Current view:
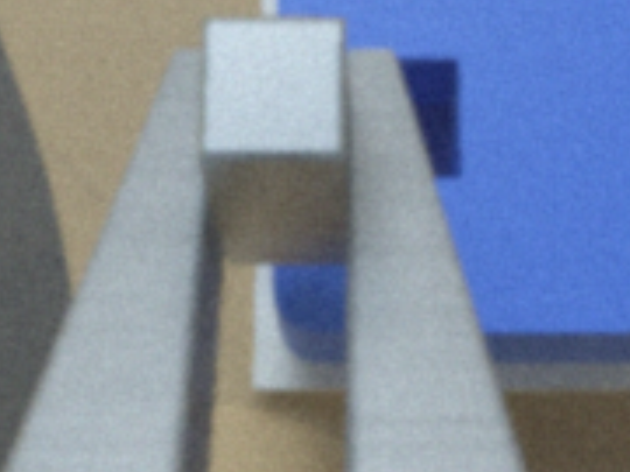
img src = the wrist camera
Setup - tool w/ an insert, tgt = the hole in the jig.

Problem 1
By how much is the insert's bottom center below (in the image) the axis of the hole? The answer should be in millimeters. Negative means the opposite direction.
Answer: 9

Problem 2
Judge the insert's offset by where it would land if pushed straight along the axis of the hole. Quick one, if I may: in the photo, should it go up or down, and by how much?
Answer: Up, 9 mm

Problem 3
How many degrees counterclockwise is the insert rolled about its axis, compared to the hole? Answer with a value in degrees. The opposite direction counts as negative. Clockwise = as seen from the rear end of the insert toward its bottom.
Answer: 0

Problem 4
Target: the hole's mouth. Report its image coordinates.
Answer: (398, 116)

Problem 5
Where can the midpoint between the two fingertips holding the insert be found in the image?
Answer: (286, 123)

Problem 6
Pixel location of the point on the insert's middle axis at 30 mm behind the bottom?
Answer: (276, 111)

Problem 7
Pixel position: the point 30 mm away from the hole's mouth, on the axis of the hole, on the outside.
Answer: (408, 12)

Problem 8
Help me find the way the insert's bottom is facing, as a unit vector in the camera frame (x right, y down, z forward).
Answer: [-0.01, 0.42, 0.91]

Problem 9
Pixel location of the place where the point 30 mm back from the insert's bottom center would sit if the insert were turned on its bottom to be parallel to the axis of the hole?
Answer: (276, 111)

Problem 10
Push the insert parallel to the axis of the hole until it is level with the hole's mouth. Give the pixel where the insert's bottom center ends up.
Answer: (292, 229)

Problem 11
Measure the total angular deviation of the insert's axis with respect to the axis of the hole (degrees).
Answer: 0 deg
